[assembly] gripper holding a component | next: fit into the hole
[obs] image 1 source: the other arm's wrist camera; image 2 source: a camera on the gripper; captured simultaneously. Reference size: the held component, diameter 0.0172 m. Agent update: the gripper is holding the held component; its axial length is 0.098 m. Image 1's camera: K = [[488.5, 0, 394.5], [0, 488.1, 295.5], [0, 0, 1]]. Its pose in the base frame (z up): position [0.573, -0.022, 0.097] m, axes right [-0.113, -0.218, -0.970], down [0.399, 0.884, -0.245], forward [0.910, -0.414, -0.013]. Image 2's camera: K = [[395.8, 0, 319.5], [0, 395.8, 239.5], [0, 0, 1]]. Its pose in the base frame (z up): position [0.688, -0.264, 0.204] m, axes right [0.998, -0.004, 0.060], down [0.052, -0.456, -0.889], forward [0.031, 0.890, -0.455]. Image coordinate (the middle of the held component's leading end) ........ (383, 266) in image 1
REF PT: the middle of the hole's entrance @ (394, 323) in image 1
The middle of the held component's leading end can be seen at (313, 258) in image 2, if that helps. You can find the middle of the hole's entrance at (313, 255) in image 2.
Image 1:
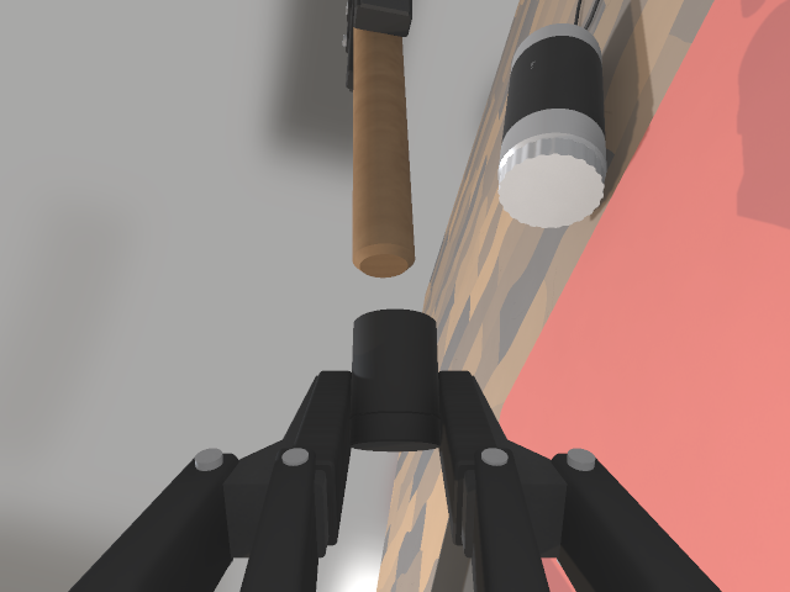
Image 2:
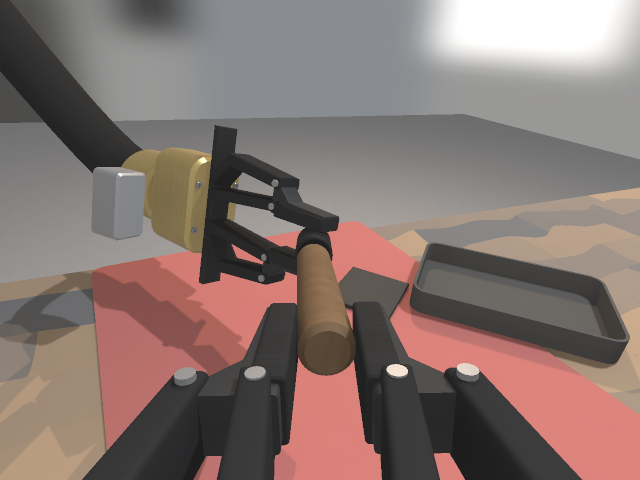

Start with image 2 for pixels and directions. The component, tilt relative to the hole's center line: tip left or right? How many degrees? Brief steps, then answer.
Tip at (313, 258)
50 mm back along its center line: (318, 292)
If it were straight, that would be at (313, 295)
The difference has a component of 5.0 px right
At about 2.48 px/mm, that's 5.0 / 2.48 = 2.0 mm
Its tail end leans asin(2.0 / 50) = 2° that way, so its tip points left
Answer: 2 deg left
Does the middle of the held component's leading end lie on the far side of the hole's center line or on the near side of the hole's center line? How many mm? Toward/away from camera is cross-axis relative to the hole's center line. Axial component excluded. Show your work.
Image 2: tip at (313, 258), hole at (313, 255)
Image 1: tip at (383, 266), hole at (394, 323)
Let g be the gap along the axis, d the offset away from image 2's camera, and s the offset to the right in image 2
s ≈ -0.3 mm
In image 2 it looks 1.7 mm out along the axis: 0.29 g + 0.96 d = 1.7
In image 1 it looks 15.6 mm out along the axis: 0.94 g - 0.06 d - 0.34 s = 15.6
Solving: g = 16.3 mm, d = -3.1 mm
Answer: 3.1 mm to the near side
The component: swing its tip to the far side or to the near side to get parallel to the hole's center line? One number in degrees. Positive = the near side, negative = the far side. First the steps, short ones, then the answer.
If it were straight, the component would be seen about 17° from end-on
It's seen about 16° from end-on
Its tail end leans 17 - 16 = 1° to the near side, so its tip points to the far side
Answer: 1
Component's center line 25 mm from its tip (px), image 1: (382, 192)
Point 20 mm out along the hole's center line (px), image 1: (394, 256)
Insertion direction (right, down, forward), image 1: [0.00, 0.92, -0.40]
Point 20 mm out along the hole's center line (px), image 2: (313, 266)
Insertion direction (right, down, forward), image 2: [-0.02, -0.25, 0.97]
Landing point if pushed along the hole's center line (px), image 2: (313, 250)
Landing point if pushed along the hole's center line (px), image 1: (383, 322)
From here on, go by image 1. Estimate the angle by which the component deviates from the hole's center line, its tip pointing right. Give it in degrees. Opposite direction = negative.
2
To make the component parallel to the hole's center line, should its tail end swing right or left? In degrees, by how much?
2 deg right
